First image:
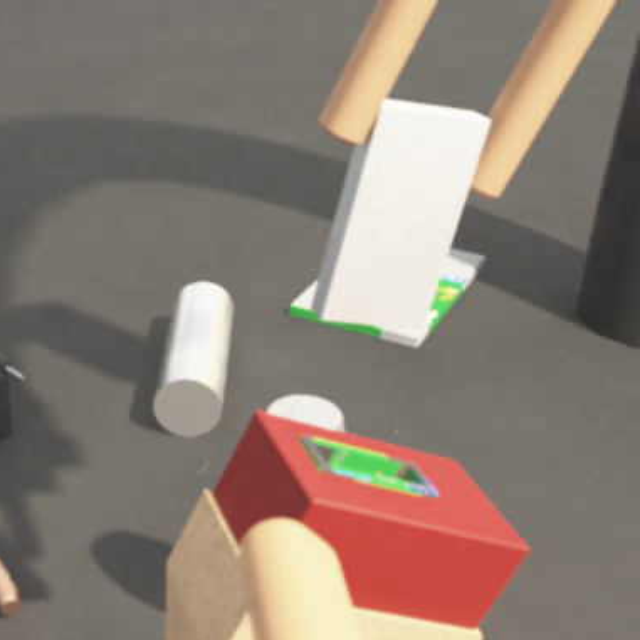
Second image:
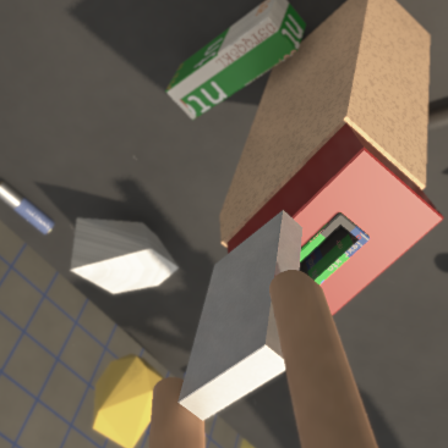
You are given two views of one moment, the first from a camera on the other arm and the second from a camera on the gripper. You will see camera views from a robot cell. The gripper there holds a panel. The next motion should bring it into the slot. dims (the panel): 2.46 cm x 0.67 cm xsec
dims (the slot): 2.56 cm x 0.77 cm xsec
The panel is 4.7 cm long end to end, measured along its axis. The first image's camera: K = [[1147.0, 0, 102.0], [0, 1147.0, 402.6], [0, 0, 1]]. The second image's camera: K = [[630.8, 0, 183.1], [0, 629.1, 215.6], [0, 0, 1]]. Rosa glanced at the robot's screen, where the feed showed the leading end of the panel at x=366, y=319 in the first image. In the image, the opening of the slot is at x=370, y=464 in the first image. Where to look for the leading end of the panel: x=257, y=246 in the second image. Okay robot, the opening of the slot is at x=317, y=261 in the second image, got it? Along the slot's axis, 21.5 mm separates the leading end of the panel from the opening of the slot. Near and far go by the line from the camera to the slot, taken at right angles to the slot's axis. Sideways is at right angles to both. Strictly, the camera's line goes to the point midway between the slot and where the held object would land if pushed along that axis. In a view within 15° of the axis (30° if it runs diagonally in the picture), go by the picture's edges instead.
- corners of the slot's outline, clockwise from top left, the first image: x=312, y=441, x=410, y=466, x=426, y=486, x=326, y=462
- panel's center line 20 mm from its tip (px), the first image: x=392, y=233
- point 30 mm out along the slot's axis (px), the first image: x=441, y=342
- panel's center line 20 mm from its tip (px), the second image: x=248, y=296
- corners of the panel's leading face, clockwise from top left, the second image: x=214, y=264, x=283, y=209, x=302, y=226, x=233, y=279
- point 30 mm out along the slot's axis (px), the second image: x=337, y=321
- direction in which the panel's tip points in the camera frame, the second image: [0.20, -0.53, 0.83]
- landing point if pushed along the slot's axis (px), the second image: x=251, y=209
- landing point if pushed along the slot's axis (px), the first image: x=321, y=400
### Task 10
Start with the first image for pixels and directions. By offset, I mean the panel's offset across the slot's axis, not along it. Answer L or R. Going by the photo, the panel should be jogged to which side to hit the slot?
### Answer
R
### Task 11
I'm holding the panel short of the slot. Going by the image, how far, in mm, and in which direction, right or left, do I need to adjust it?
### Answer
15.8 mm, right
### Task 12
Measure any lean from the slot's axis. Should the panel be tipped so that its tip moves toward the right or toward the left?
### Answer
Its tip should move toward the left.
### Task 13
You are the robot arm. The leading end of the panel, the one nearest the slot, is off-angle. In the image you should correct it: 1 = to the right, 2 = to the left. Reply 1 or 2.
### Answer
2
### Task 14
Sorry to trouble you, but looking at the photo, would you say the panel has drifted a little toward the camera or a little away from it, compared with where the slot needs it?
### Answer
away
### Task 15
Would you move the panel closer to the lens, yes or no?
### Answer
Yes
